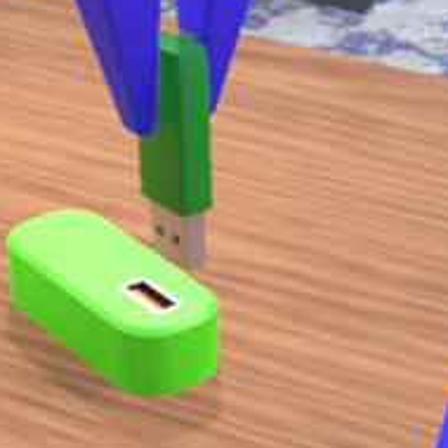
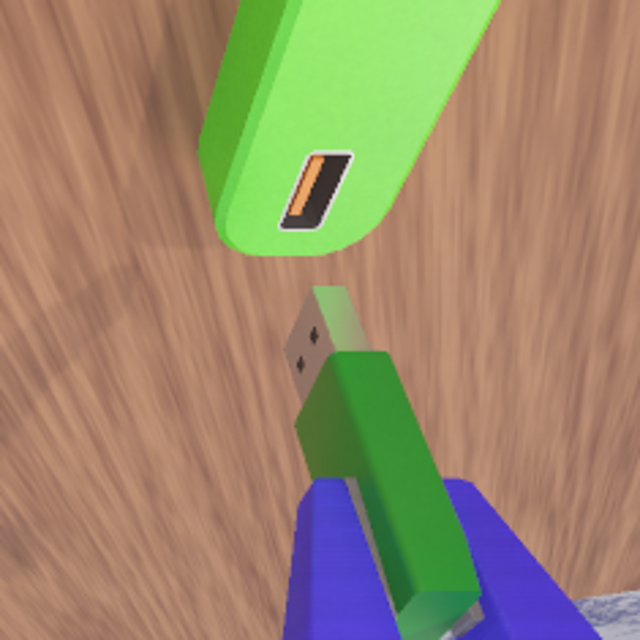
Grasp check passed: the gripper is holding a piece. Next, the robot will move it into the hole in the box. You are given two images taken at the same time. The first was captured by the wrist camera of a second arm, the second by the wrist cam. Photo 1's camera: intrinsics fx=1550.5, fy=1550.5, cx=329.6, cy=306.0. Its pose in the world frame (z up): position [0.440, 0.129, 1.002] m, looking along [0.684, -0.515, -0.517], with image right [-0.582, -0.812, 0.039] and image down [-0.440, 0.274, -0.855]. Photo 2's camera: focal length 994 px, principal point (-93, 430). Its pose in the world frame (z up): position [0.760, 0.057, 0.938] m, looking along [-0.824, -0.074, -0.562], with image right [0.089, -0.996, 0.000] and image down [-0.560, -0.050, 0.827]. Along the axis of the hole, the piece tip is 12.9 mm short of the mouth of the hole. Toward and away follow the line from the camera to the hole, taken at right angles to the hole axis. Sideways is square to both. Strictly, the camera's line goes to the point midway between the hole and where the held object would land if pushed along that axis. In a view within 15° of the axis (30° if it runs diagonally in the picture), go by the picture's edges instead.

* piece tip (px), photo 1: (179, 258)
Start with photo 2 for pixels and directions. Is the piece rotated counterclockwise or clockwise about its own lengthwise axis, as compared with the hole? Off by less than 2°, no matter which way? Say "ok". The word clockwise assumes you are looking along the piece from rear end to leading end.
ok
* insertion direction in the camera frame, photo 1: [-0.04, 0.86, 0.52]
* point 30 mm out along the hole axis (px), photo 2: (376, 377)
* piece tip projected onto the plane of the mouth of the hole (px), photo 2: (291, 246)
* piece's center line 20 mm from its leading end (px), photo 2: (357, 440)
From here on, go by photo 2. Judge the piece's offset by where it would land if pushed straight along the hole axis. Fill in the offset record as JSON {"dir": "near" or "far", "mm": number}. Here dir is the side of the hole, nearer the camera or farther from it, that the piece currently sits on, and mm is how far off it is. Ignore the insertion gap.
{"dir": "far", "mm": 8.5}
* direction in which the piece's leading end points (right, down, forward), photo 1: [-0.01, 0.88, 0.47]
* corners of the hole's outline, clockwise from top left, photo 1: (122, 287), (143, 279), (179, 304), (158, 313)
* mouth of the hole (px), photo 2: (314, 192)
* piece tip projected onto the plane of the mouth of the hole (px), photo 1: (179, 315)
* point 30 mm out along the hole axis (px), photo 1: (147, 161)
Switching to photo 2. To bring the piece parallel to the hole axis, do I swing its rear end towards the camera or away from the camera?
away
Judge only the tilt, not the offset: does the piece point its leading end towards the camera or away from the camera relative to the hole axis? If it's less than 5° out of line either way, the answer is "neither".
neither
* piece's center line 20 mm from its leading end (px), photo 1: (174, 162)
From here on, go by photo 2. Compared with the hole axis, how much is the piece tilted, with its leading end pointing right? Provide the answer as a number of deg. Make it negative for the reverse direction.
-2
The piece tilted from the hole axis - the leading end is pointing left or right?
left
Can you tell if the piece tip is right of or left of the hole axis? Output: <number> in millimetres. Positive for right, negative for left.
-4.6
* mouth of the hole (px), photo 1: (150, 295)
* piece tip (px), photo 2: (313, 318)
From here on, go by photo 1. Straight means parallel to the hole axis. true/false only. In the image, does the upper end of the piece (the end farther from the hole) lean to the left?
true
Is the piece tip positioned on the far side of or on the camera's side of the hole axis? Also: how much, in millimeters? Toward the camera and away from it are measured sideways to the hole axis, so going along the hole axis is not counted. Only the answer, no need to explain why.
7.9 mm to the camera's side
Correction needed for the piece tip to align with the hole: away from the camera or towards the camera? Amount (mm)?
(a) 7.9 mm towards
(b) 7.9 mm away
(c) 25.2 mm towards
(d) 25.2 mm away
b
